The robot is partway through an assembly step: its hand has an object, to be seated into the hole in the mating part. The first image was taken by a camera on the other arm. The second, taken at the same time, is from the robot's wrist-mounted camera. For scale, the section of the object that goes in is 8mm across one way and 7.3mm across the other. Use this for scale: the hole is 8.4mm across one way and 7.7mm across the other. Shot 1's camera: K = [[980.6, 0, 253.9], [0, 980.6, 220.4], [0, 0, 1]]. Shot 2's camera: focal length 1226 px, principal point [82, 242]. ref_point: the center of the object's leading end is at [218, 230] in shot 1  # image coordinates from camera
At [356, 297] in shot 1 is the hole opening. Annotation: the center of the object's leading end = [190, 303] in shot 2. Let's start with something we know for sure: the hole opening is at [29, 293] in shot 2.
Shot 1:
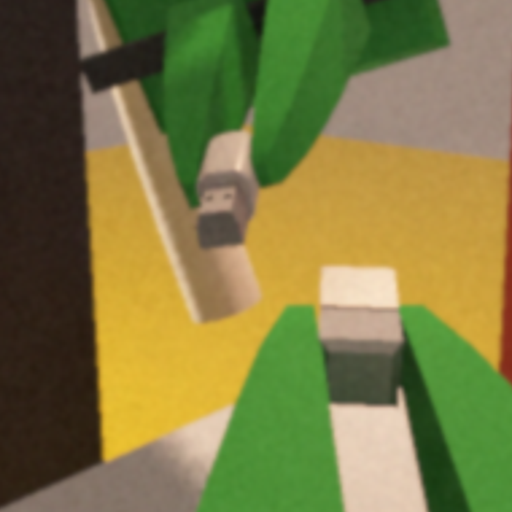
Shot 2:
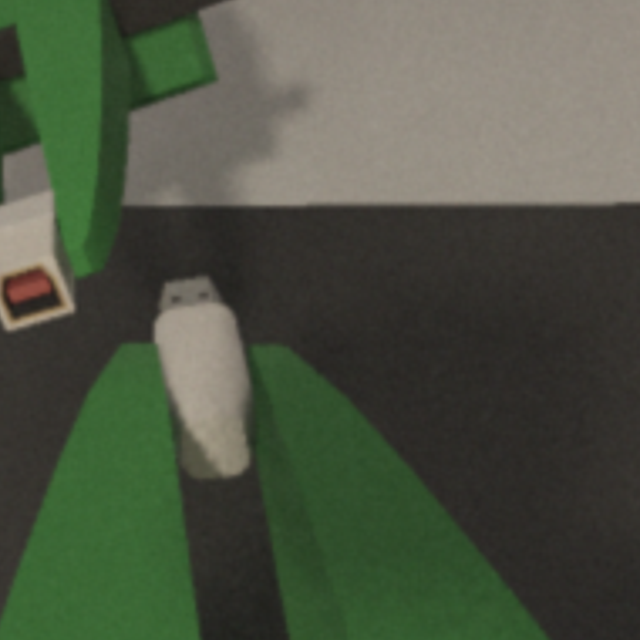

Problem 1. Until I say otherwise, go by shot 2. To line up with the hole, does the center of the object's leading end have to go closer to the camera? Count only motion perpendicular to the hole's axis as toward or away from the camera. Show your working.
Shot 2: tip at [190, 303], hole at [29, 293]
Shot 1: tip at [218, 230], hole at [356, 297]
Let g be the gap along the axis, d the offset away from shot 2's camera, and s the offset to the right in shot 2
s ≈ 22.8 mm
In shot 2 it looks 0.9 mm out along the axis: 0.5 g + 0.86 d - 0.11 s = 0.9
In shot 1 it looks 12.6 mm out along the axis: 0.45 g - 0.88 d - 0.15 s = 12.6
Solving: g = 20.3 mm, d = -7.8 mm
=> no
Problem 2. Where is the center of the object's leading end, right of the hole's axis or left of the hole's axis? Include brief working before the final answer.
Tip at [190, 303], hole at [29, 293]
Gap along the axis ≈ 20.3 mm
Pushed straight in, it lands at [176, 235]
Its miss has a component of 151.0 px right
Scale that way ≈ 6.63 px/mm
Offset = 151.0 / 6.63 = 22.8 mm
=> right
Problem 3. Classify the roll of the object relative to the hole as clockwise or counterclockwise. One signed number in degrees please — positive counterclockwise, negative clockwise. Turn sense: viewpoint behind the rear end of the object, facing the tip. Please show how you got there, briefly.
Across its tip, its midline runs from [160, 308] to [219, 299]
Matched to the hole, that would run from [161, 312] to [218, 295]
So it's rolled about 9° clockwise
=> -9
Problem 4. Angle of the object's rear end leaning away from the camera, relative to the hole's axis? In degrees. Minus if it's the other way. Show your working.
If it were straight, the object would be seen about 31° from end-on
It's seen about 26° from end-on
Its rear end leans 31 - 26 = 5° closer to the camera, so its tip points farther from the camera
=> -5
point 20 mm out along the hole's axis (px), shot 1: [354, 246]
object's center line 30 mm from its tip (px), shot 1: [235, 160]
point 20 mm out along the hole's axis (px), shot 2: [27, 365]
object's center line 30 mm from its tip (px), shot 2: [209, 418]
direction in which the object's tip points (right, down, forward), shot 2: [0.01, -0.38, 0.92]
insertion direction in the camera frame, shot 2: [-0.02, -0.46, 0.89]
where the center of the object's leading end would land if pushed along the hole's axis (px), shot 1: [203, 279]
